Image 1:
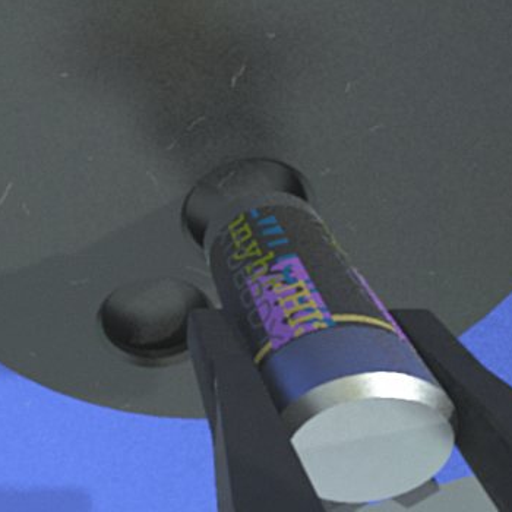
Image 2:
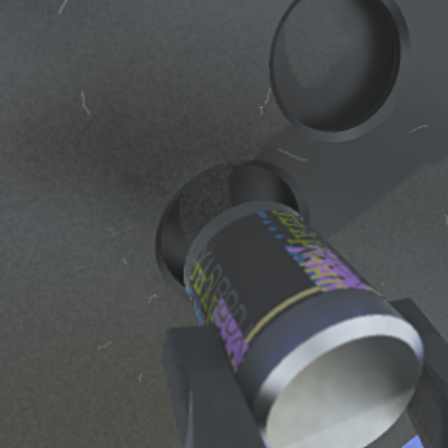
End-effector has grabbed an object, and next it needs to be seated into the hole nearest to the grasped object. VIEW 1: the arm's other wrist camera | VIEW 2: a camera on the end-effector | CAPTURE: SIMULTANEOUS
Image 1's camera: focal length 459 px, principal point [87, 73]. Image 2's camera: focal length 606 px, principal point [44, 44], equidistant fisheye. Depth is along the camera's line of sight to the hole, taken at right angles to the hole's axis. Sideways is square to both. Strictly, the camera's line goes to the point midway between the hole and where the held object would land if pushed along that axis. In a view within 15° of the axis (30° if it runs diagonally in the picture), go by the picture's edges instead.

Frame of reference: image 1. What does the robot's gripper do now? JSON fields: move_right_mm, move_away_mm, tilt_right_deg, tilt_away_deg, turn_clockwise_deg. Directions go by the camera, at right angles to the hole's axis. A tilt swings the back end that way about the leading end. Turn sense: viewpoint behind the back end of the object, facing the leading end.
{"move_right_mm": -0.5, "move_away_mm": 1.2, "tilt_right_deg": 0, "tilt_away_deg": 0, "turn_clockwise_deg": 0}
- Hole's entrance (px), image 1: [248, 216]
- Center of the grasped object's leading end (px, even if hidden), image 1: [259, 235]
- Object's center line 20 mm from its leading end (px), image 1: [291, 298]
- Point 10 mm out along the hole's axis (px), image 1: [260, 242]
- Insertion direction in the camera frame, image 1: [0.01, -0.35, 0.94]
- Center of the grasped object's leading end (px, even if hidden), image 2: [247, 260]
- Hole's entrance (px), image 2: [235, 237]
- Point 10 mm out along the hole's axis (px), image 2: [249, 257]
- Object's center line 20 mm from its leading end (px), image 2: [280, 307]
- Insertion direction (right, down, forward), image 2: [-0.01, -0.12, 0.99]
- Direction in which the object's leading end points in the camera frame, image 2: [-0.01, -0.13, 0.99]
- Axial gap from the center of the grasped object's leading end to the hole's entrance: 8.9 mm
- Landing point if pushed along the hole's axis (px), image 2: [235, 242]
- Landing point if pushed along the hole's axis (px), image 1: [248, 212]
